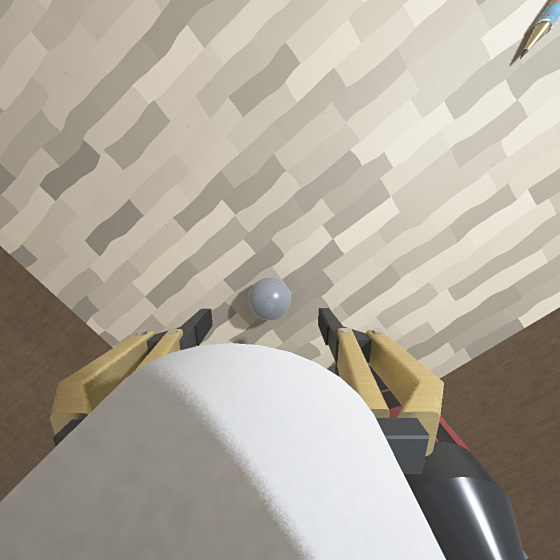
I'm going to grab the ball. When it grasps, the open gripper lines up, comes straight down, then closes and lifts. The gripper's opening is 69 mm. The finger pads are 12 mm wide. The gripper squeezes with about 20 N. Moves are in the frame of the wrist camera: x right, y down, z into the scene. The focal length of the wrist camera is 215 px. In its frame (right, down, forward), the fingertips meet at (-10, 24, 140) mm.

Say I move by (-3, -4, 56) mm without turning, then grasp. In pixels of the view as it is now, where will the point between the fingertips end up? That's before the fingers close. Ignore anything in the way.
(265, 301)

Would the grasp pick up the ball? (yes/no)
yes
